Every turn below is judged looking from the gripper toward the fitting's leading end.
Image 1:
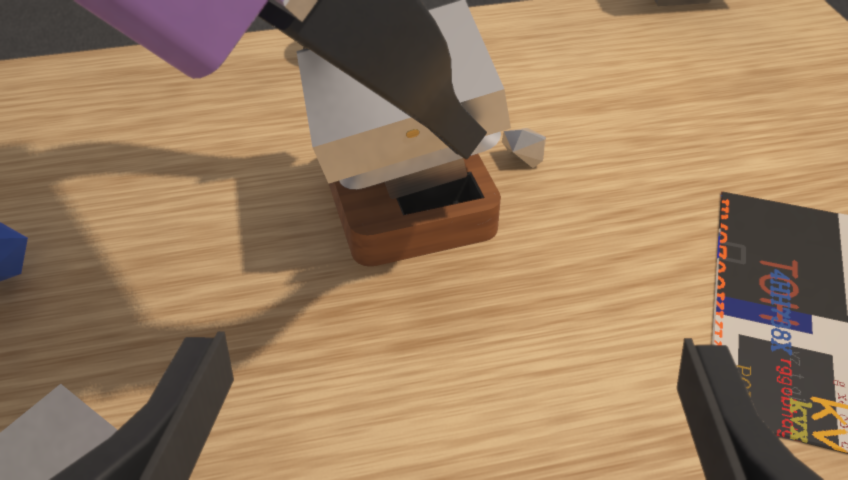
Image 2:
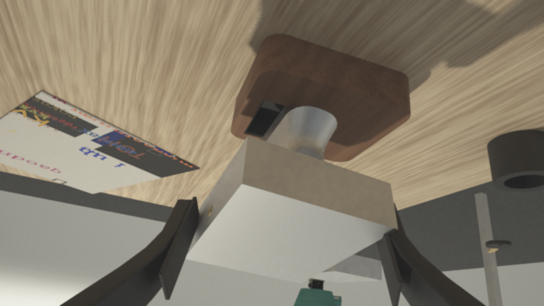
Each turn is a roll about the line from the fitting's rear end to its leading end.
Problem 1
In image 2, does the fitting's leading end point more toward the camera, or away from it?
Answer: Away
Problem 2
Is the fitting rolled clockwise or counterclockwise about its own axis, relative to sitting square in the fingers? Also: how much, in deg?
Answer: Clockwise, 28.8 degrees
